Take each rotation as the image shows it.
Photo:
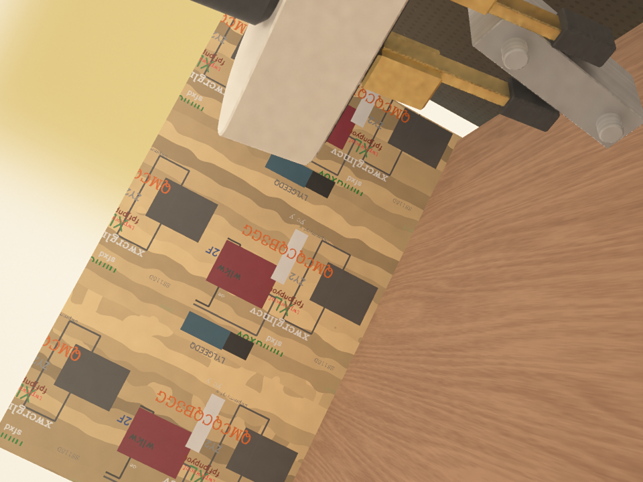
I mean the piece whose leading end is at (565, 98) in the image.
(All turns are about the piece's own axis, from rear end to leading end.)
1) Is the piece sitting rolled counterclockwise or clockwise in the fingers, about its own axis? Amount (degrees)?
14.7 degrees clockwise
